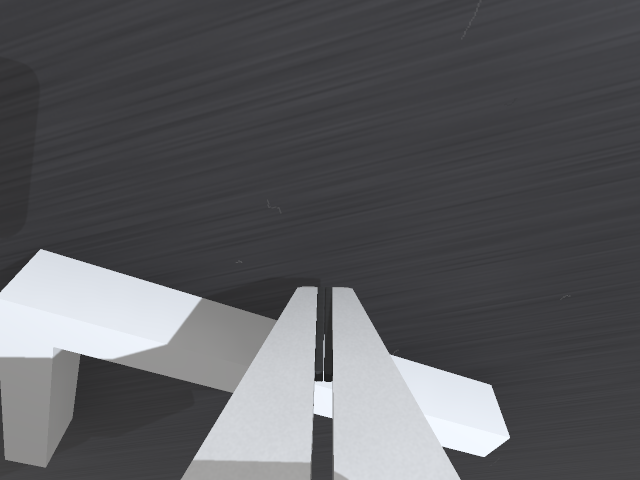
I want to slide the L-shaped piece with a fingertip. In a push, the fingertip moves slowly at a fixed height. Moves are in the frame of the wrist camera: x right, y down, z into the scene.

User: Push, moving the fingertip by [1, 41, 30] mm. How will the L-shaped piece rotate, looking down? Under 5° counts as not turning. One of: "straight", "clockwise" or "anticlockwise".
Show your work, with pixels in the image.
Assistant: The push goes from [324, 290] to [325, 391].
In the image, it goes mostly down.
The center of mass is at [201, 370].
The push's line passes right of the center of mass.
Pushing down, right of the center of mass, turns it clockwise.
Answer: clockwise
